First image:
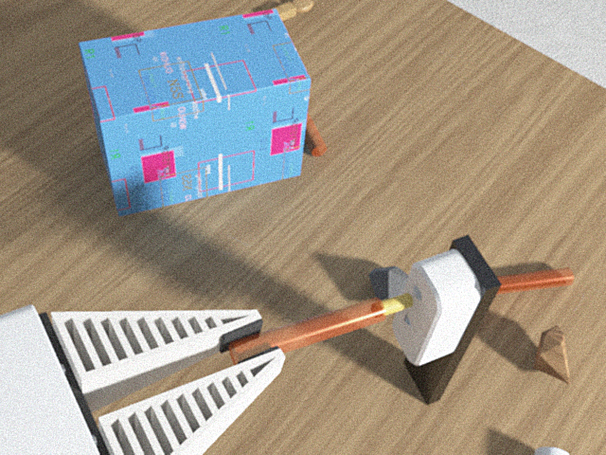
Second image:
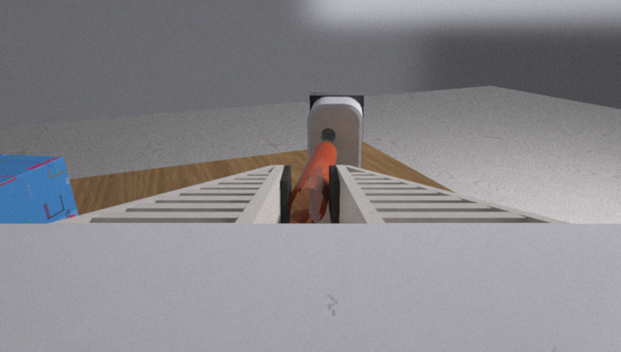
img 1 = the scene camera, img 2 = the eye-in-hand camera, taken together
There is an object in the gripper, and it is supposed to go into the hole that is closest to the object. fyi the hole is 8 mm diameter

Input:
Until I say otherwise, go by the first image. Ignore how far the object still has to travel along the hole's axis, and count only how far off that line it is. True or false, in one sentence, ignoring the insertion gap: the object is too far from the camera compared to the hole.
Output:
True, it is too far from the camera.

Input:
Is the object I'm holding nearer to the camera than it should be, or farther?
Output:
It's farther than it should be.

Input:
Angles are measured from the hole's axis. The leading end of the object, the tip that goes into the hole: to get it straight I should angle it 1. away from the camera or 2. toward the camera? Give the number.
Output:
2

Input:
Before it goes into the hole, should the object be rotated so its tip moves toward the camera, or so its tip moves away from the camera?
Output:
It should be rotated so its tip moves toward the camera.

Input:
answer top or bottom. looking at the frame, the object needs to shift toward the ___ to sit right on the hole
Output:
top

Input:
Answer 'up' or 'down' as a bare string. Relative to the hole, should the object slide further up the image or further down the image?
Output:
up

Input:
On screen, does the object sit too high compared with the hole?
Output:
No

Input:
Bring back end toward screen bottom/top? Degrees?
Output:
Toward screen bottom, 3°
